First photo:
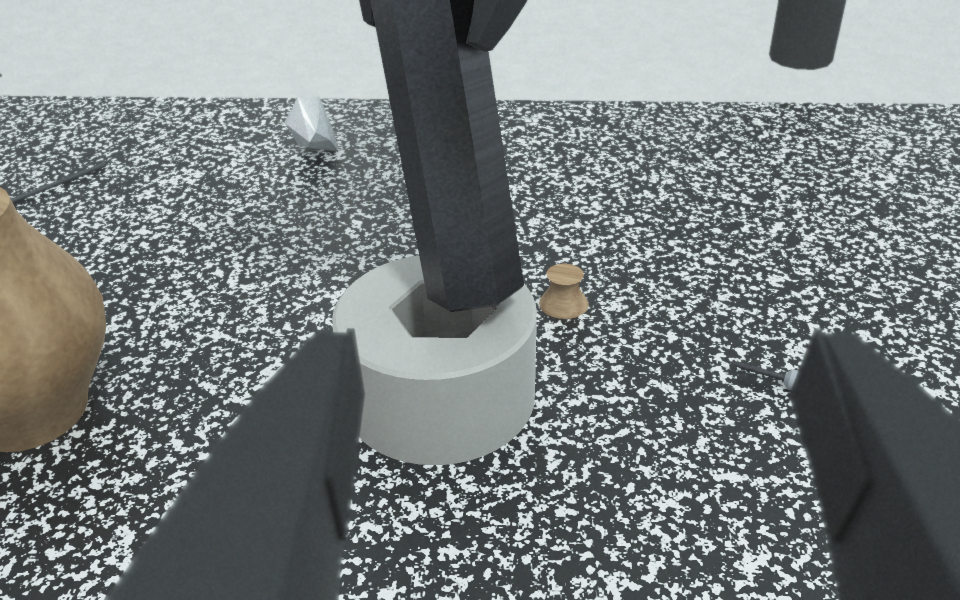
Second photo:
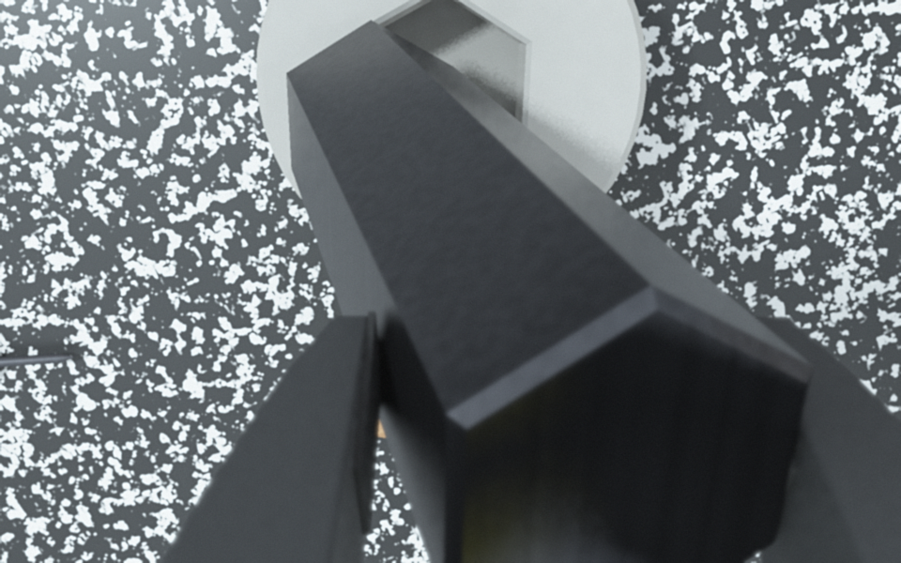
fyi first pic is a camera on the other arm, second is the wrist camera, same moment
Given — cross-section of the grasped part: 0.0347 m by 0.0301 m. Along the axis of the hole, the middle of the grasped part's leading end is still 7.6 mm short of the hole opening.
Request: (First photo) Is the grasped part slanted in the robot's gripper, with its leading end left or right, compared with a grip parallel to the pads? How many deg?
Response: right, 16°
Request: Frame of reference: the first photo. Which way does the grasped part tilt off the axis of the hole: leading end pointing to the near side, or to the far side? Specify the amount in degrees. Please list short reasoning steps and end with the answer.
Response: If it were straight, the grasped part would be seen about 54° from end-on
It's seen about 71° from end-on
Its back end leans 71 - 54 = 17° to the far side, so its leading end points to the near side
Answer: near side, 17°
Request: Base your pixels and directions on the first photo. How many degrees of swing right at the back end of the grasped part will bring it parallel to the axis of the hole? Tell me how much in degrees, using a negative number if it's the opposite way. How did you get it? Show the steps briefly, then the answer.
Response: Leading end at x=476, y=295
50 mm back along its center line: x=452, y=156
If it were straight, that would be at x=472, y=170
The difference has a component of 19.3 px left
At about 3.04 px/mm, that's 19.3 / 3.04 = 6.3 mm
Its back end leans asin(6.3 / 50) = 7° that way, so its leading end points right
Answer: 7
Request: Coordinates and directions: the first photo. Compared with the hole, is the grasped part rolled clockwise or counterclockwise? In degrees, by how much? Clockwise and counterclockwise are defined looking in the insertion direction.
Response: counterclockwise, 2°
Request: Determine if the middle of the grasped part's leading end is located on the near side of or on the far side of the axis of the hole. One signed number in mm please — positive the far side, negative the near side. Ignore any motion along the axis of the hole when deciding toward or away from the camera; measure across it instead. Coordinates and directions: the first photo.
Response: -3.5
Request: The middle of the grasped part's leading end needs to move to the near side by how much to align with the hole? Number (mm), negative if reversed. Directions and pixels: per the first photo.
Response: -3.5
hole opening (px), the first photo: x=442, y=307
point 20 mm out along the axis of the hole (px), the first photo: x=440, y=262
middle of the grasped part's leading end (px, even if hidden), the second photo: x=371, y=115
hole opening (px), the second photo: x=438, y=92
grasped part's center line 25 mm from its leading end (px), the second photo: x=400, y=157
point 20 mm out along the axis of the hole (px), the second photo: x=435, y=100
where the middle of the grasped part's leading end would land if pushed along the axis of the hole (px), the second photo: x=374, y=112
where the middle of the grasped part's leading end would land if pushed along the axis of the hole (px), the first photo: x=476, y=312
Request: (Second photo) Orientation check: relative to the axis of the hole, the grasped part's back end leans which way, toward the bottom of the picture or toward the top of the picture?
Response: down
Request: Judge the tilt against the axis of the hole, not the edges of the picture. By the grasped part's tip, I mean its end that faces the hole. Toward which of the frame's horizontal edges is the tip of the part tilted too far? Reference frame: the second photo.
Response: Toward the top edge
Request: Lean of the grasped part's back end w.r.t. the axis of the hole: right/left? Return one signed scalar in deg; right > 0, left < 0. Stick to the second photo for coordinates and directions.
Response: 15
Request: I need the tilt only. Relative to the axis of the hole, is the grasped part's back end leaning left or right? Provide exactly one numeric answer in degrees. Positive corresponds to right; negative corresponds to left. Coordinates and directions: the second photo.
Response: 15
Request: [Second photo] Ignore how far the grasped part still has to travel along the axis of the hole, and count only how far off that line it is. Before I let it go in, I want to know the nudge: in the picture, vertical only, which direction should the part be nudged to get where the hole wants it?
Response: Up
